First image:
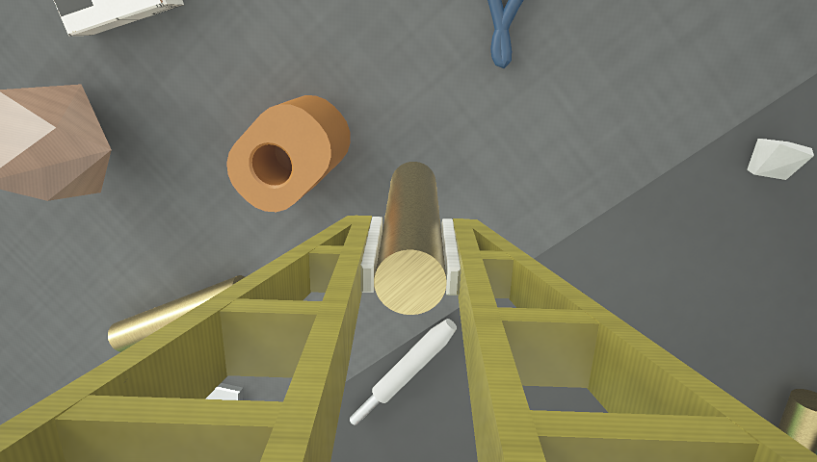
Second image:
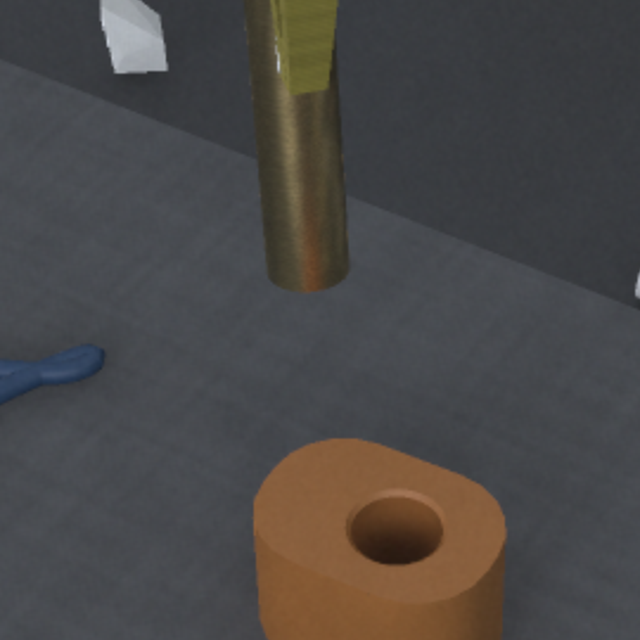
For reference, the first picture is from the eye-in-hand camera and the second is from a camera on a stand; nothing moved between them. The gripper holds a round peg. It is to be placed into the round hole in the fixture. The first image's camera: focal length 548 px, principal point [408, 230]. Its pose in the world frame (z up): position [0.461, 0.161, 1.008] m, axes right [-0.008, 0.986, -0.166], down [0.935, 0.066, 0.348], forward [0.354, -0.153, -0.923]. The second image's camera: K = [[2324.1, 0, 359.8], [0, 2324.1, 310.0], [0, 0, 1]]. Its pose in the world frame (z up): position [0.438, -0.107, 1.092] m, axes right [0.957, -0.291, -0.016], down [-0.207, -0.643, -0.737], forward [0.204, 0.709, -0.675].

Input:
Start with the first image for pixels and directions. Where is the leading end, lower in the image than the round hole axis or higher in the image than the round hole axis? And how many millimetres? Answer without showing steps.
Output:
Lower, 0.8 mm

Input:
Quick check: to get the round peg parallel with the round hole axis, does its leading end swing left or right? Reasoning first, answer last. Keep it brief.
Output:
Leading end at [413, 183]
50 mm back along its center line: [411, 260]
If it were straight, that would be at [370, 255]
The difference has a component of 39.6 px right
At about 5.33 px/mm, that's 39.6 / 5.33 = 7.4 mm
Its back end leans asin(7.4 / 50) = 9° that way, so its leading end points left
Answer: Right

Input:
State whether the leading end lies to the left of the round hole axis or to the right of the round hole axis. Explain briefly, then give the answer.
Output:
Leading end at [413, 183], round hole at [271, 165]
Gap along the axis ≈ 9.1 mm
Pushed straight in, it lands at [418, 175]
Its miss has a component of 147.5 px right
Scale that way ≈ 3.33 px/mm
Offset = 147.5 / 3.33 = 44.3 mm
Answer: Right

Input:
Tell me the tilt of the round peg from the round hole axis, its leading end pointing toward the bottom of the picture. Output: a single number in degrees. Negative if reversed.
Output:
-1

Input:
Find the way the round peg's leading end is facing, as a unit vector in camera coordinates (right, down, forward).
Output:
[0.02, -0.36, 0.93]

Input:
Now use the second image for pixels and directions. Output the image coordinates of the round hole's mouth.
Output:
[396, 526]

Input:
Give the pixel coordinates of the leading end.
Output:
[308, 269]

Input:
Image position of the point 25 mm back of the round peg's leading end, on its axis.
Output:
[297, 119]

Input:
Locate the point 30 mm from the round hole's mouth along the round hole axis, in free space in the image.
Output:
[395, 366]

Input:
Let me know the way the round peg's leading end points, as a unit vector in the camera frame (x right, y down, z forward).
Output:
[0.05, 0.83, 0.56]

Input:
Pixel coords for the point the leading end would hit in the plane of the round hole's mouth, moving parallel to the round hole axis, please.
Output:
[310, 315]

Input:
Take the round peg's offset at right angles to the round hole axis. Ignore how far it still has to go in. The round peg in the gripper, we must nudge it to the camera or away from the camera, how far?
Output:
To the camera, 42.7 mm.

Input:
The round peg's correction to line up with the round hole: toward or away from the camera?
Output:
Toward
